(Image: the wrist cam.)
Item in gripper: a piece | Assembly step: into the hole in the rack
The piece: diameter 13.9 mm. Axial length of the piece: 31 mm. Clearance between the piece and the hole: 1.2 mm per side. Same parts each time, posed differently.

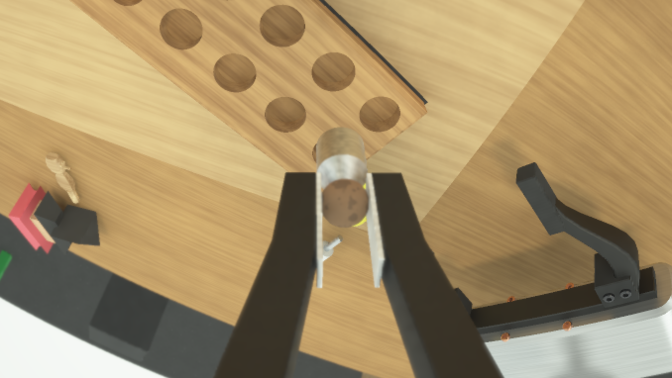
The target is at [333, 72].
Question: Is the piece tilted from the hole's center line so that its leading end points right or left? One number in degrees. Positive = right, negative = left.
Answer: 0
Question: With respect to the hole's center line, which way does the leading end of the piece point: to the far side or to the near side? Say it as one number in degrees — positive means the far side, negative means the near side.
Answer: 0
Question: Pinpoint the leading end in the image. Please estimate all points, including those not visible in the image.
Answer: [340, 146]
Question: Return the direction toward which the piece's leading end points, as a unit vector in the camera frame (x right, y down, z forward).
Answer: [-0.01, -0.57, 0.82]

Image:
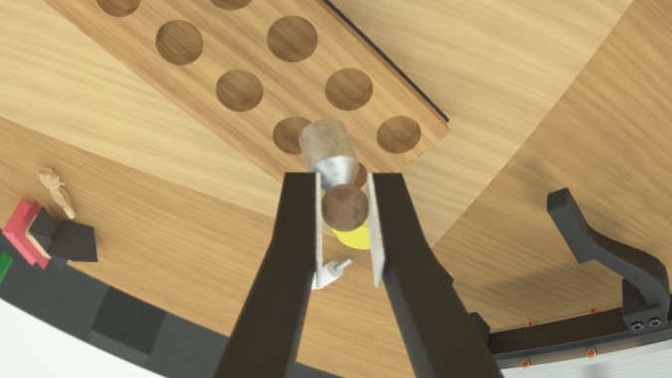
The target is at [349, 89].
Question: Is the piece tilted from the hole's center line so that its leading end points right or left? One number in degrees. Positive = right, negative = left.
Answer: -11
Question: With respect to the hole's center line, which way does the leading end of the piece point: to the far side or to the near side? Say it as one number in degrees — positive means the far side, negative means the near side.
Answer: -17
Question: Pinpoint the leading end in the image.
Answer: [322, 134]
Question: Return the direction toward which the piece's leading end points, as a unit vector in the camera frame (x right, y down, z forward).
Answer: [-0.22, -0.76, 0.62]

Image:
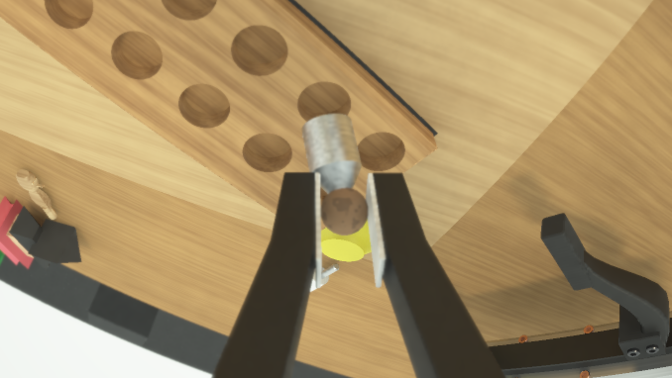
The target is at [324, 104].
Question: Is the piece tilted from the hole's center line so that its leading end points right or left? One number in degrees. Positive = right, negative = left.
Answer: -9
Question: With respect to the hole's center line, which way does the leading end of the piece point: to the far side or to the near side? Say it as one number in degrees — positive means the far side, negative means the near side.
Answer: -31
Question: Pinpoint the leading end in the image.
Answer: [326, 123]
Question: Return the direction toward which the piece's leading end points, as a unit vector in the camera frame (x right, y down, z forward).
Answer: [-0.18, -0.91, 0.37]

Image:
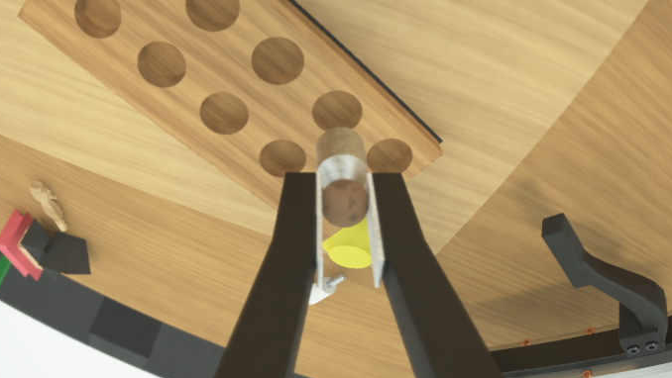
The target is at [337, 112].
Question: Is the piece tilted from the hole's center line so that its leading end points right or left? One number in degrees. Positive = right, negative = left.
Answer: 0
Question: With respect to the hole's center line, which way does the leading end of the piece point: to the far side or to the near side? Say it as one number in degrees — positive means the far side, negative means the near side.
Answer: 0
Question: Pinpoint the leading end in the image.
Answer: [340, 146]
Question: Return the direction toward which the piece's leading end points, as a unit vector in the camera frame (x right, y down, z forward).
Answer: [-0.01, -0.57, 0.82]

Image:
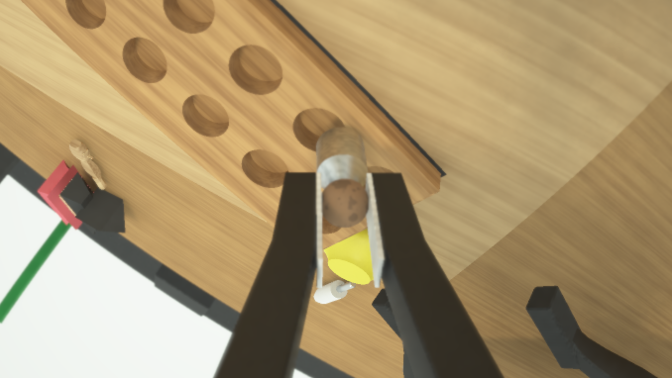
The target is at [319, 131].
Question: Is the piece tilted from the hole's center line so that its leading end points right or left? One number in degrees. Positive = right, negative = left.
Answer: -13
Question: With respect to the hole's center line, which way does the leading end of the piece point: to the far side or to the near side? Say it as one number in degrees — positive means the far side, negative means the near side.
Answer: 7
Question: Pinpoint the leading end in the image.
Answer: [340, 146]
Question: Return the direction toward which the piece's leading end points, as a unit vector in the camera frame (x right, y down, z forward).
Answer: [-0.01, -0.57, 0.82]

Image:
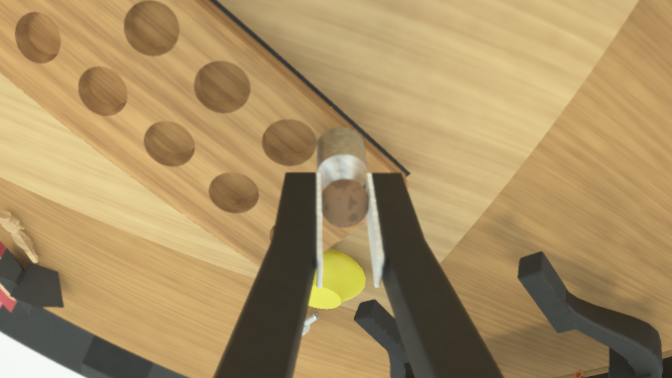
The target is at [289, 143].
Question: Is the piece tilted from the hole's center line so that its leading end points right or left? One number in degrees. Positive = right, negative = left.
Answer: 0
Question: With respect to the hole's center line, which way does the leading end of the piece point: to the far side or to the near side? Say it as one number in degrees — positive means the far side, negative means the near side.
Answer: -4
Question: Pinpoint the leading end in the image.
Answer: [340, 146]
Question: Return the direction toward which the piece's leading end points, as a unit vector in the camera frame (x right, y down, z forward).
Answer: [-0.01, -0.57, 0.82]

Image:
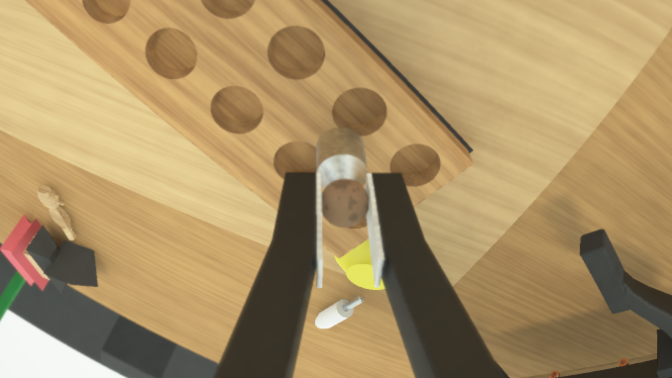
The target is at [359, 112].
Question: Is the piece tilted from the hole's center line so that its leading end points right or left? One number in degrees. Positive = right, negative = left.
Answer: -3
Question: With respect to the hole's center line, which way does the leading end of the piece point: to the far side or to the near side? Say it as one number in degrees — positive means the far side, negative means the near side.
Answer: -4
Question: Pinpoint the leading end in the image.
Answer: [340, 146]
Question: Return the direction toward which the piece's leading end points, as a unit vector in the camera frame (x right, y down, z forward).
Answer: [-0.01, -0.57, 0.82]

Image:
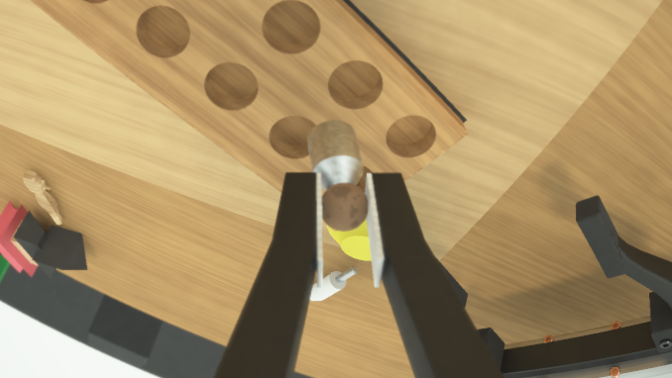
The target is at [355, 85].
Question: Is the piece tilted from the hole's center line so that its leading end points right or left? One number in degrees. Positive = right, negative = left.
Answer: -4
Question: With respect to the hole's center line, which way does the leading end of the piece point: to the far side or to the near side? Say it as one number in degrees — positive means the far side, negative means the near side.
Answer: -12
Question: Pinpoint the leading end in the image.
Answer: [331, 136]
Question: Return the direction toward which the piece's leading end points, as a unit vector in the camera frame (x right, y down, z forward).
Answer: [-0.11, -0.72, 0.68]
